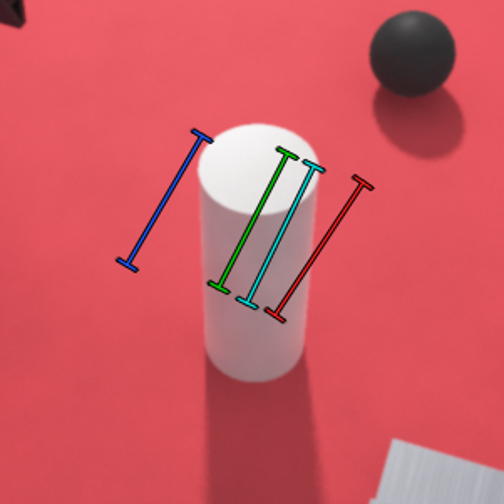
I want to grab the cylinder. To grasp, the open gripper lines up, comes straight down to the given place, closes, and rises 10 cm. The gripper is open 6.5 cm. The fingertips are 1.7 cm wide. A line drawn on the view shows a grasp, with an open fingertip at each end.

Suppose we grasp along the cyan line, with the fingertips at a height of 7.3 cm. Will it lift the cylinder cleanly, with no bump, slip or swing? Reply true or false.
true
